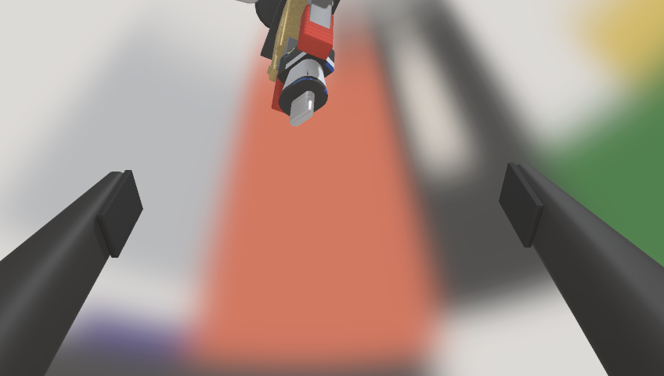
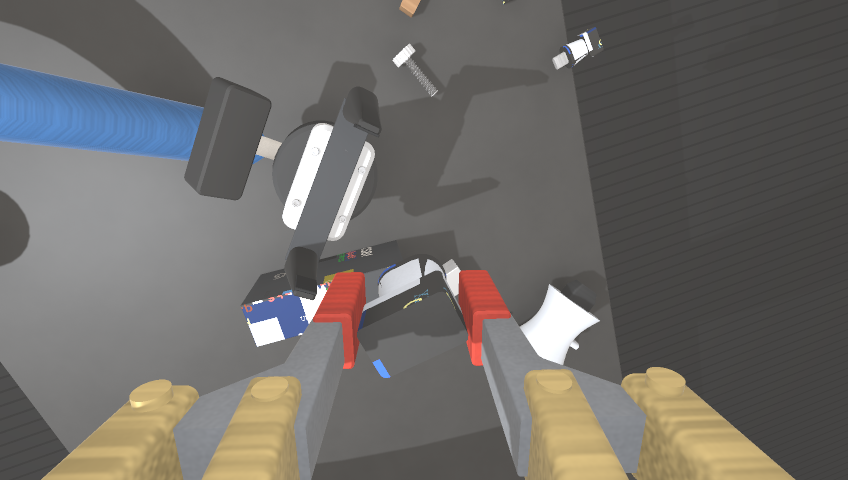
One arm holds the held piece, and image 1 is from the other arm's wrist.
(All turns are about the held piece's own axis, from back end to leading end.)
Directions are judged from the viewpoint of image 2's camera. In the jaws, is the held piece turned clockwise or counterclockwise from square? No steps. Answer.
counterclockwise
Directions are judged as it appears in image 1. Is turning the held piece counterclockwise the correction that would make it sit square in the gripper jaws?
yes
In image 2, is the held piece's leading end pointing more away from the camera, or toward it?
away
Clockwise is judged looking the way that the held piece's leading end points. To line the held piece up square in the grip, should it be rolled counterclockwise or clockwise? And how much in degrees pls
26.3° clockwise
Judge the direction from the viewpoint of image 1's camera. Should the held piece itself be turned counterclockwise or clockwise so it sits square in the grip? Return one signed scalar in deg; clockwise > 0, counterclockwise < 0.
-26.3
